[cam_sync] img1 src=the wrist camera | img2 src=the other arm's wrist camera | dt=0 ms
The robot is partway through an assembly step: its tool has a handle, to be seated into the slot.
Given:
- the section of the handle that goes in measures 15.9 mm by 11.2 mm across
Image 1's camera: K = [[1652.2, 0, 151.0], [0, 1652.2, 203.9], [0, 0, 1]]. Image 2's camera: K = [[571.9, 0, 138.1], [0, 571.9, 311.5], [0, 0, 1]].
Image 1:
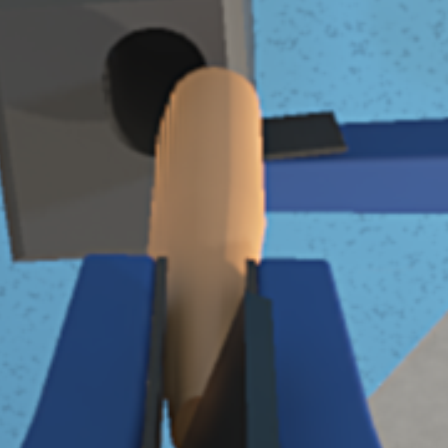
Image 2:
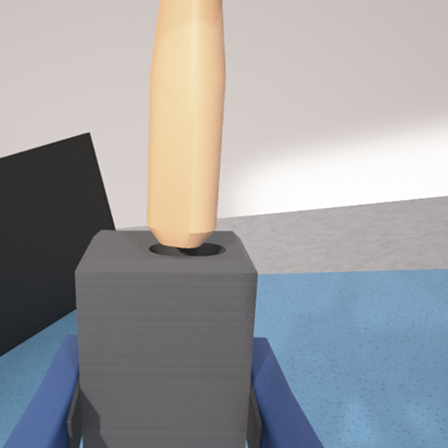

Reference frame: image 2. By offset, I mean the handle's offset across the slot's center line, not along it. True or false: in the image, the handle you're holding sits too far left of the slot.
True

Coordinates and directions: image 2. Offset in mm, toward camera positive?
7 mm

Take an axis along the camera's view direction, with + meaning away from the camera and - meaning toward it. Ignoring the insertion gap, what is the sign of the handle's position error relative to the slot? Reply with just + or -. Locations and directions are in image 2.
-
